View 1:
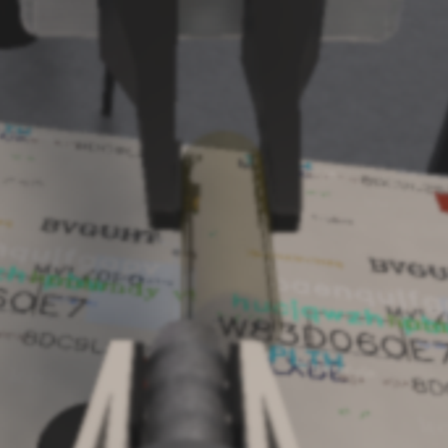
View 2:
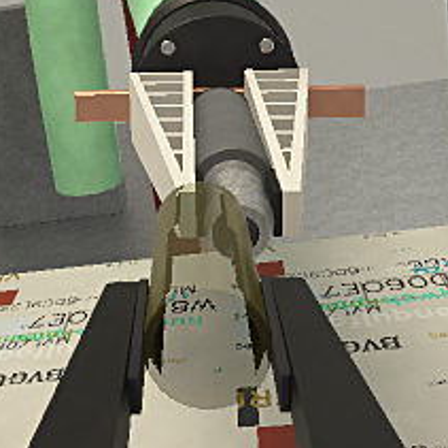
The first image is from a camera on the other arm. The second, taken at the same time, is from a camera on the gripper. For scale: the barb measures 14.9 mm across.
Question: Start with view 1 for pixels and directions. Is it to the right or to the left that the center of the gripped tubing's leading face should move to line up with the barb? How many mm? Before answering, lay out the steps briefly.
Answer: Leading end at (231, 329), barb at (186, 342)
Gap along the axis ≈ 1.0 mm
Pushed straight on, it lands at (231, 333)
Its miss has a component of 45.6 px to the right
Scale that way ≈ 5.68 px/mm
Offset = 45.6 / 5.68 = 8.0 mm
=> 8.0 mm left

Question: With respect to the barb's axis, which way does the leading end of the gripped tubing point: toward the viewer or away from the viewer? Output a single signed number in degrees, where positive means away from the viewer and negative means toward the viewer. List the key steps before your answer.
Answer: Leading end at (231, 329)
50 mm back along its center line: (222, 172)
If it were straight, that would be at (222, 172)
The difference has a component of 0.0 px toward the viewer
At about 3.78 px/mm, that's 0.0 / 3.78 = 0.0 mm
Its tail end leans asin(0.0 / 50) = 0° that way
=> 0

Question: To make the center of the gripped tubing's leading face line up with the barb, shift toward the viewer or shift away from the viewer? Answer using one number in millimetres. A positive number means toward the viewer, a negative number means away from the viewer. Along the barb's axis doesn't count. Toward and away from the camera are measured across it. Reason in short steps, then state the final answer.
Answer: View 1: leading end at (231, 329), barb at (186, 342)
View 2: leading end at (201, 224), barb at (241, 233)
Let g be the gap along the axis, d the offset away from view 1's camera, and s the offset to the right in view 1
s ≈ 8.0 mm
In view 1 it looks 2.4 mm out along the axis: 0.7 g - 0.71 d + 0.03 s = 2.4
In view 2 it looks -3.1 mm out along the axis: 0.34 g + 0.92 d - 0.19 s = -3.1
Solving: g = 1.0 mm, d = -2.1 mm
=> -2.1
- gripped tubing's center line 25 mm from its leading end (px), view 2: (203, 272)
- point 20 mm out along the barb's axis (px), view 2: (247, 272)
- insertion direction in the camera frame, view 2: [0.07, -0.18, 0.98]
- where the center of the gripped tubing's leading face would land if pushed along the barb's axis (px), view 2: (201, 222)

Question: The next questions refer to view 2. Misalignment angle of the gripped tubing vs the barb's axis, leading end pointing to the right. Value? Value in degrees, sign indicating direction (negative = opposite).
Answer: 0
